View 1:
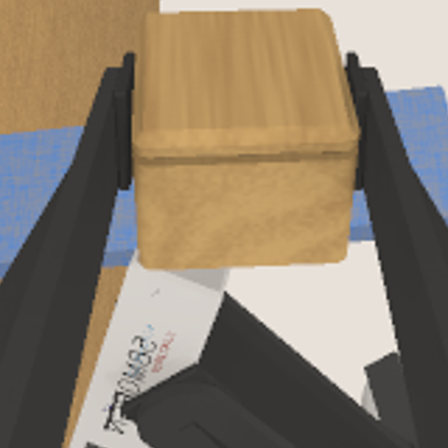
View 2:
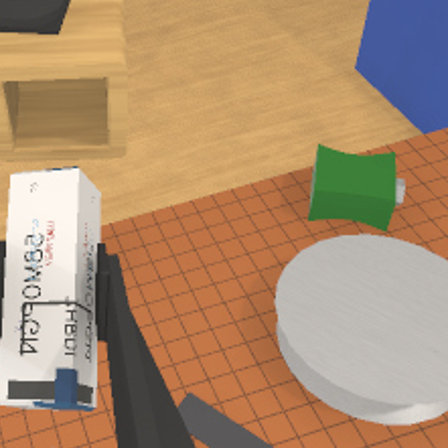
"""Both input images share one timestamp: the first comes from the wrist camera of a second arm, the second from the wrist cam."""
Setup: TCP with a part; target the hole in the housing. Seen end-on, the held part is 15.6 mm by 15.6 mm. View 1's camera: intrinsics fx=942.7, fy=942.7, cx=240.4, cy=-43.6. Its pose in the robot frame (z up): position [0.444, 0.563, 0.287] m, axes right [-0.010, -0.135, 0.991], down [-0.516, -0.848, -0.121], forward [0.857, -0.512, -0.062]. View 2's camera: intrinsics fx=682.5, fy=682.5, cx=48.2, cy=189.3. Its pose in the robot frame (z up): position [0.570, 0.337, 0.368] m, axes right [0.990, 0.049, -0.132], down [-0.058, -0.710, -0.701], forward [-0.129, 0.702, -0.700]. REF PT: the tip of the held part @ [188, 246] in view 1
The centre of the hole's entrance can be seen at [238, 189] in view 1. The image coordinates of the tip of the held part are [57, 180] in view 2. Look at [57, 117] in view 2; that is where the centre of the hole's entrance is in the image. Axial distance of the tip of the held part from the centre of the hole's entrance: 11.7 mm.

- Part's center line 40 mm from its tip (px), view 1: [131, 402]
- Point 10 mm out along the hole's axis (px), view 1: [237, 234]
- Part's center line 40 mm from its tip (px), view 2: [48, 365]
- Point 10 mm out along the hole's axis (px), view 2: [56, 151]
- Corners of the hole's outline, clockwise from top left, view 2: [2, 83], [106, 79], [108, 147], [15, 150]
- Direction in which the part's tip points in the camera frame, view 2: [0.05, -0.94, 0.34]
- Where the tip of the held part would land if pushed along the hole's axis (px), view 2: [58, 140]
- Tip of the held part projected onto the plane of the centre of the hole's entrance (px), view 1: [187, 194]

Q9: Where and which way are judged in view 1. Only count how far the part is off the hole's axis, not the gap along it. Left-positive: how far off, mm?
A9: 8.1 mm

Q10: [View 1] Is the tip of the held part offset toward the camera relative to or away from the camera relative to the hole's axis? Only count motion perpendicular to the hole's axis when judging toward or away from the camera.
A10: Toward

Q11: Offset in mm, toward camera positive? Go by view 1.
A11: 0.8 mm

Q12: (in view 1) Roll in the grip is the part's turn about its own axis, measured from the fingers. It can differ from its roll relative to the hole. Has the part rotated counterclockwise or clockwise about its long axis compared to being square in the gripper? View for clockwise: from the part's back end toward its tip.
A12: Counterclockwise

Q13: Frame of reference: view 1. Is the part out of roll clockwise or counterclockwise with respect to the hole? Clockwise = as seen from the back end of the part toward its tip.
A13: Counterclockwise

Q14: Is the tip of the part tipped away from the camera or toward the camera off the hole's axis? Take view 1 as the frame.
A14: Away

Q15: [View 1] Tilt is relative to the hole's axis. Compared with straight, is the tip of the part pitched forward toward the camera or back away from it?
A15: The tip is pitched back away from the camera.

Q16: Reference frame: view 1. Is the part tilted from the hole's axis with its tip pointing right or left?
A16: Right

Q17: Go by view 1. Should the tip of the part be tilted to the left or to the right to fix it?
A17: The tip should be tilted to the left.
